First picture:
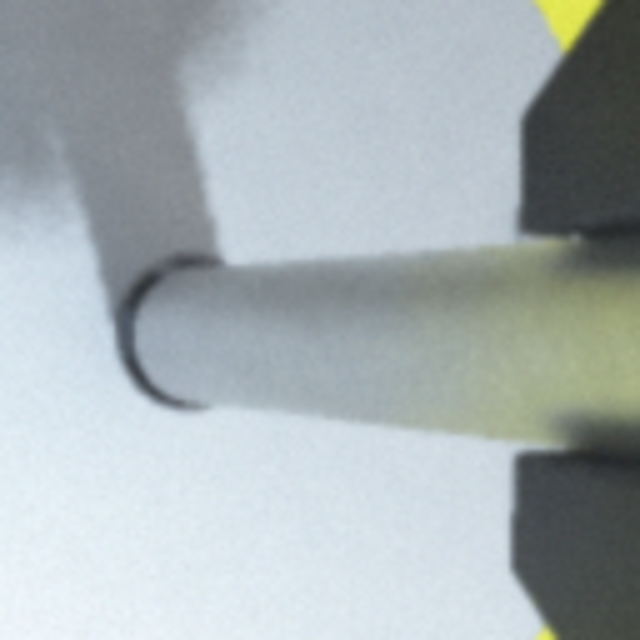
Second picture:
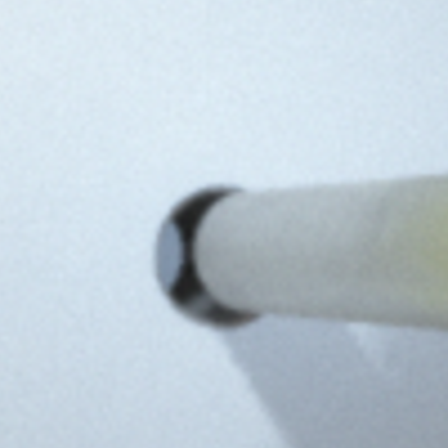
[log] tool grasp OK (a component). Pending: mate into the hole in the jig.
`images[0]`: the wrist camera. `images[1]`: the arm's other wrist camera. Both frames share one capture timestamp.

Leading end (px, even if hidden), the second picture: (247, 251)
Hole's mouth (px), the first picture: (190, 332)
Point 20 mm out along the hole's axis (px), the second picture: (310, 261)
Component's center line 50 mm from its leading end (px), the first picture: (523, 342)
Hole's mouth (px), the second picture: (223, 257)

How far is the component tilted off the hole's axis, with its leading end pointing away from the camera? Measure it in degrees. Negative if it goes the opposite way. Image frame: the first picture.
+1
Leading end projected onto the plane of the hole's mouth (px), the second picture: (233, 250)
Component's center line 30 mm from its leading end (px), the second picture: (407, 252)
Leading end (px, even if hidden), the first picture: (192, 335)
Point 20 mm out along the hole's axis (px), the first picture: (296, 333)
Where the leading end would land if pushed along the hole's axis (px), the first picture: (177, 335)
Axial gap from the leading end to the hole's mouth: 3.4 mm

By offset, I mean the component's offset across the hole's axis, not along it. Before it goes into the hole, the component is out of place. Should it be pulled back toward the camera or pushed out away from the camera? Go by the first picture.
Pushed out

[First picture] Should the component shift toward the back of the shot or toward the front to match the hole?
Toward the back

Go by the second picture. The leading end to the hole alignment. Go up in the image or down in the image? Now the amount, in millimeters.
Down, 0.6 mm
